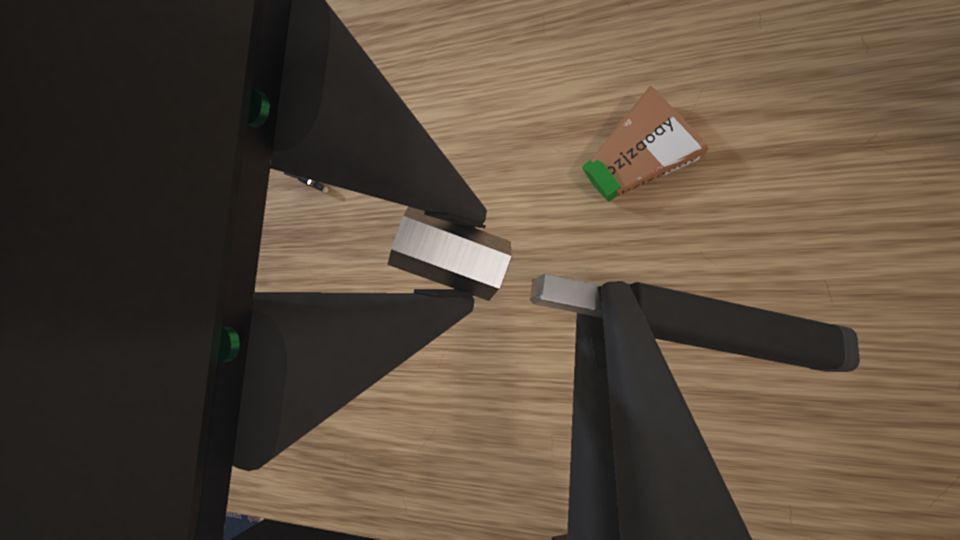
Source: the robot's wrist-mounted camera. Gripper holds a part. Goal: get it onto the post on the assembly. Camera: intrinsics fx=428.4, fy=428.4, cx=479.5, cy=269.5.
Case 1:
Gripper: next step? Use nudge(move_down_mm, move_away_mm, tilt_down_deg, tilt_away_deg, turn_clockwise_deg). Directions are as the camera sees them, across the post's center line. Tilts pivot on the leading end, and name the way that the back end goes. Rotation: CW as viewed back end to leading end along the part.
nudge(3.3, -2.7, 8, -3, -17)

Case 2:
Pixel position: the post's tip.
[534, 288]

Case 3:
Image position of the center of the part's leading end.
[500, 271]

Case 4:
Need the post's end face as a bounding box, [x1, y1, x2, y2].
[528, 274, 539, 301]

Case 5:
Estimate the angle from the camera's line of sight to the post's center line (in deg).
71.5 deg

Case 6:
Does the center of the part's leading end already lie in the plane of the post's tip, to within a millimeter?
no

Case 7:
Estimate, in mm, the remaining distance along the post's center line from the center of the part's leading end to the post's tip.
12 mm

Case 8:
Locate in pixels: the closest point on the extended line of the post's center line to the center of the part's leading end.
[500, 281]

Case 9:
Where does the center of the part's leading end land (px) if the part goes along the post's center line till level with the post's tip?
[533, 278]
